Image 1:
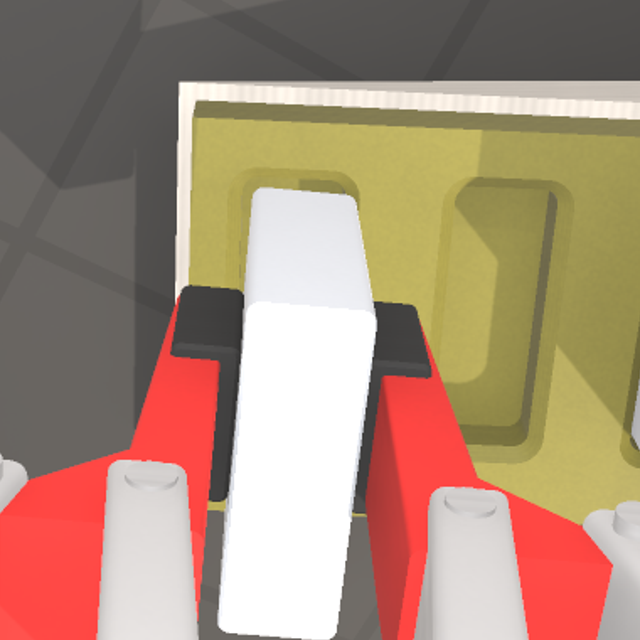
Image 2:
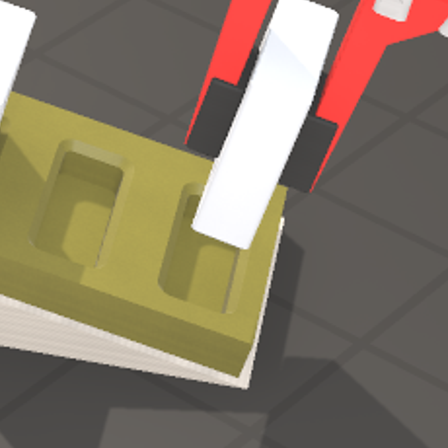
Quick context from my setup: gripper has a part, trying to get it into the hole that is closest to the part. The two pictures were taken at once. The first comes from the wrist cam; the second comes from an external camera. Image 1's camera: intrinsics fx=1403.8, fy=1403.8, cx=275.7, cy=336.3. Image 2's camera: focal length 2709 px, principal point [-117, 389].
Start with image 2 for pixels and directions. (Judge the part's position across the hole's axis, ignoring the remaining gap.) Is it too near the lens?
Yes
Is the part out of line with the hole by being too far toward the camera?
Yes
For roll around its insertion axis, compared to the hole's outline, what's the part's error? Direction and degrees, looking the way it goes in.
Clockwise 3°
